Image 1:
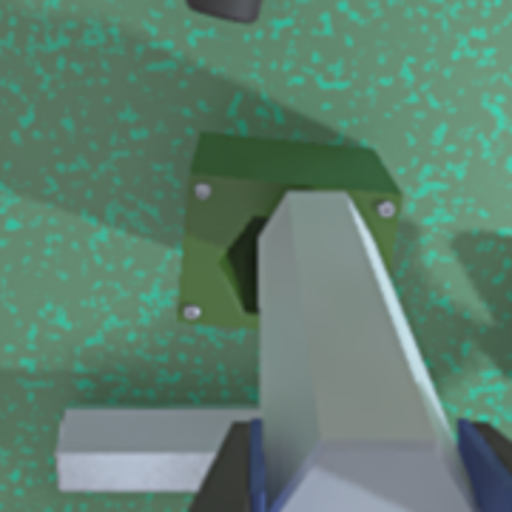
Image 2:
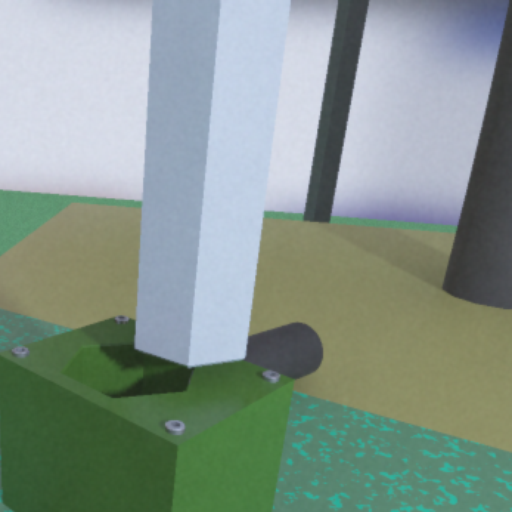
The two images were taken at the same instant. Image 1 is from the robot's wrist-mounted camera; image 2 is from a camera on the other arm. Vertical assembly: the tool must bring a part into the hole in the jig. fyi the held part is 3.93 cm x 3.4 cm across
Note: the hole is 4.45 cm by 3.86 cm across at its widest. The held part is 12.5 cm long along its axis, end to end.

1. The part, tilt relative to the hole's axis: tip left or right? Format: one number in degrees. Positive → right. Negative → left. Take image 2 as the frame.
0.3
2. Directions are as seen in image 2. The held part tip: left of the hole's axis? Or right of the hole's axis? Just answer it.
Right
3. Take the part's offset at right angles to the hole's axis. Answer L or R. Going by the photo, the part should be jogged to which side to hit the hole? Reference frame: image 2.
L
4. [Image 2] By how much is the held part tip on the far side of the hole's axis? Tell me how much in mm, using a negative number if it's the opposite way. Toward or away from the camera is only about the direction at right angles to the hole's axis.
6
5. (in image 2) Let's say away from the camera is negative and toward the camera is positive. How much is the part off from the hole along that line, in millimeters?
-6 mm
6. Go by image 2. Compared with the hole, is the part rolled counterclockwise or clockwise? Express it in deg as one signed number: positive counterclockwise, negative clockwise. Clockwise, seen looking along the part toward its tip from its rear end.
6.1
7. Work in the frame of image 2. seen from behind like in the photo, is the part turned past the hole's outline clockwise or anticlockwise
anticlockwise
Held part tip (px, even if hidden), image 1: [315, 236]
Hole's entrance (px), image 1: [279, 268]
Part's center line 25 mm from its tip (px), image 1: [321, 268]
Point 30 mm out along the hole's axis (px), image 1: [282, 310]
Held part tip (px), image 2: [190, 344]
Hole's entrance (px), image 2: [130, 366]
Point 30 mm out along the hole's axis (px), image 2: [135, 275]
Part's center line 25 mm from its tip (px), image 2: [196, 269]
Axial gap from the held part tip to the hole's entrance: 7 mm
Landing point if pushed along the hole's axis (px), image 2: [188, 363]
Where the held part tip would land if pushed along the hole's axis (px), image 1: [313, 229]
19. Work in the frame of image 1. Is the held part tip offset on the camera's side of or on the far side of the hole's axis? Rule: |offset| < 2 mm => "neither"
Camera's side
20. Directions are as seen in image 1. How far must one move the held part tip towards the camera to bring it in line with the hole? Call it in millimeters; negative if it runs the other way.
-13
